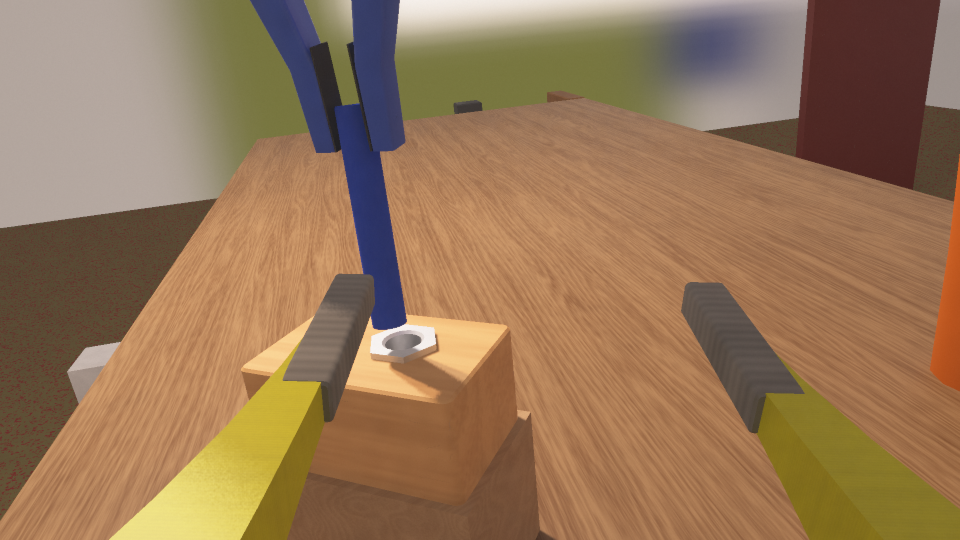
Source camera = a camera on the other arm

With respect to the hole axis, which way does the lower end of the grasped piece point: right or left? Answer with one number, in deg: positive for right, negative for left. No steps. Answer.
0.5
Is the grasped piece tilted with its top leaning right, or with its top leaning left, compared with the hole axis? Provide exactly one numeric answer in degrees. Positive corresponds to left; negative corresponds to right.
0.5
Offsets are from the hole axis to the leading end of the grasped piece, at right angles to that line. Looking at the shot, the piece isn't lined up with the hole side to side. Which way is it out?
Left
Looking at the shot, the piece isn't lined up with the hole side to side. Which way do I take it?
Right
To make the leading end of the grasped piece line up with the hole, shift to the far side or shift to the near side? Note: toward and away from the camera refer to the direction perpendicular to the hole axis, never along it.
far side
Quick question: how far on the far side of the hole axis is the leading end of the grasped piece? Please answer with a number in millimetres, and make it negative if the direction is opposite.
-6.5
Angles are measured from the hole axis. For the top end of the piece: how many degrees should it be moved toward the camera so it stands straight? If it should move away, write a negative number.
+6.6°
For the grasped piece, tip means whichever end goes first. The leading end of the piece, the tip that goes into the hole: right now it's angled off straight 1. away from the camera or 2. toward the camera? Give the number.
2
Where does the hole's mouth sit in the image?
[403, 339]
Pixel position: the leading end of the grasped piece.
[389, 323]
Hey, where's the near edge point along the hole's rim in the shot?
[404, 348]
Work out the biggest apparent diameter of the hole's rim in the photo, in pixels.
37 px
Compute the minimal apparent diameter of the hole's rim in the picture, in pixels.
16 px
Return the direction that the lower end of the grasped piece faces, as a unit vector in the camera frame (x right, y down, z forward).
[0.12, 0.96, 0.25]
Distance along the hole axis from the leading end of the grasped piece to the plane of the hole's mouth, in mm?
11.0 mm
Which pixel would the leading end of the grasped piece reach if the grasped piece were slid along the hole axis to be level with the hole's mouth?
[393, 348]
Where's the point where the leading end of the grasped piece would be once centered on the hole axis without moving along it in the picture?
[399, 315]
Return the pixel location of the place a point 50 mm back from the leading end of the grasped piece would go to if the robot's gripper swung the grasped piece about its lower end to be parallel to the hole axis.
[369, 198]
